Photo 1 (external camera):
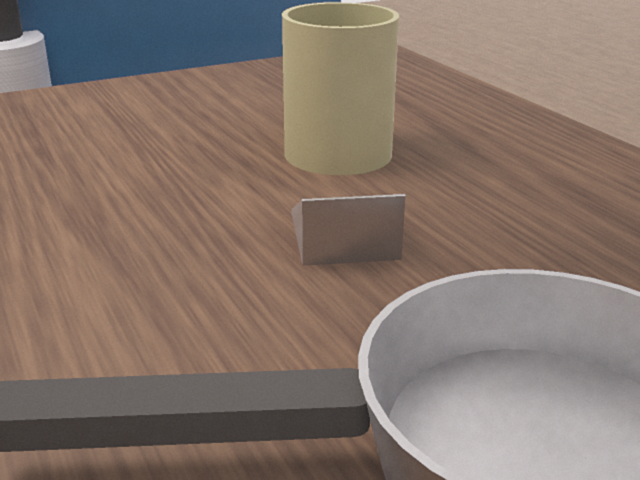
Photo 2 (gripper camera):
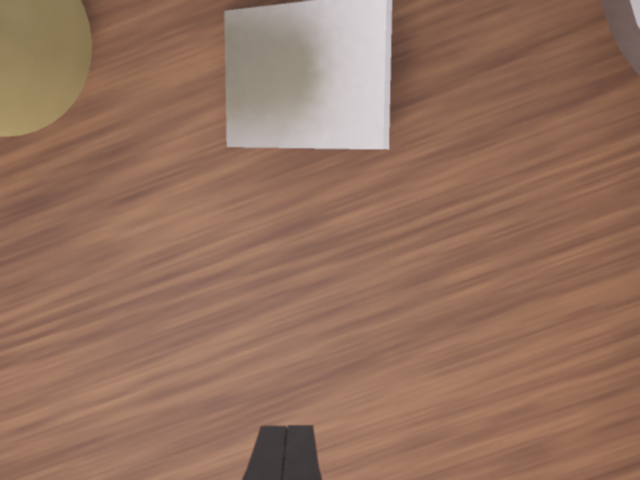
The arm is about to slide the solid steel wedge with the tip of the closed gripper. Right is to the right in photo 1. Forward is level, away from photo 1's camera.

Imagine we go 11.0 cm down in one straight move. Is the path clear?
Yes.
